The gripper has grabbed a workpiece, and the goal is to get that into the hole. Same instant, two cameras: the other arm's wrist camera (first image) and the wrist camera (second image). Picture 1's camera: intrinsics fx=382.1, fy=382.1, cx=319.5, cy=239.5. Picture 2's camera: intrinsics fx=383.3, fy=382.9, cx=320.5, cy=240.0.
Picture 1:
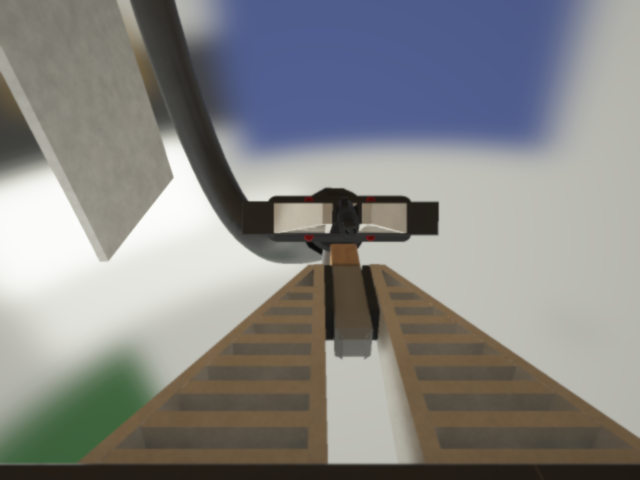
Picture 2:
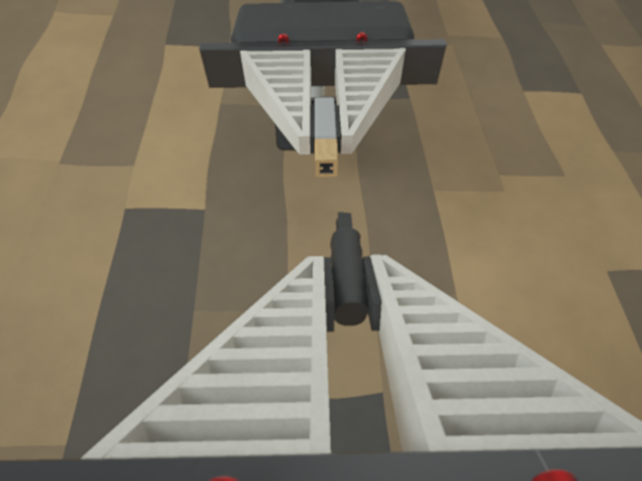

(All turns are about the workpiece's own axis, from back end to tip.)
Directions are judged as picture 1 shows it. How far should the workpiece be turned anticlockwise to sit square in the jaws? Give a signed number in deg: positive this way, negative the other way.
-9.1
